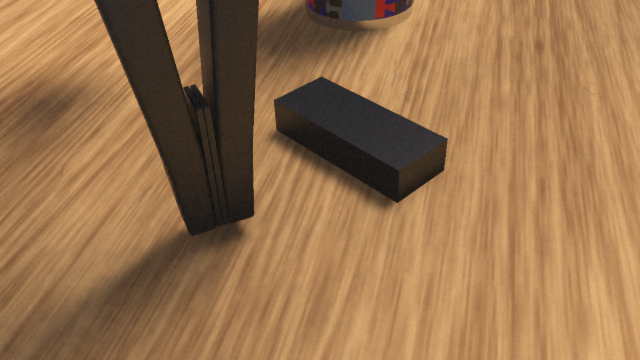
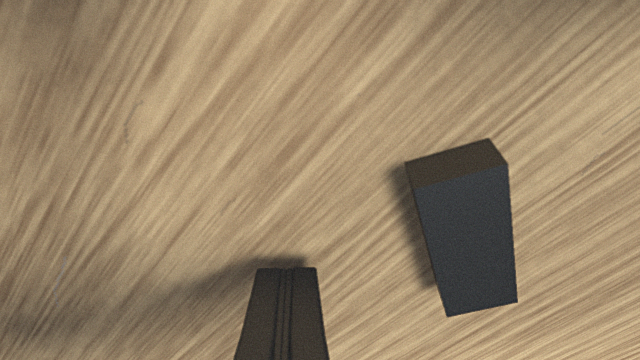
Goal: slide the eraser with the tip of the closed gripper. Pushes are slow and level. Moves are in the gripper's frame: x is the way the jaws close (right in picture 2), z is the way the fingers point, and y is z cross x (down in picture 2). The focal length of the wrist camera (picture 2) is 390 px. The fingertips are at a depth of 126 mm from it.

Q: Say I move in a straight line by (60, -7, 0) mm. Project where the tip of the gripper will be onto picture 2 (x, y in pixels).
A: (476, 261)

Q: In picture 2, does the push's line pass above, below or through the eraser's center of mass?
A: Below it

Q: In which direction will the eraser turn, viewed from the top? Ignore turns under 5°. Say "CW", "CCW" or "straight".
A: CCW
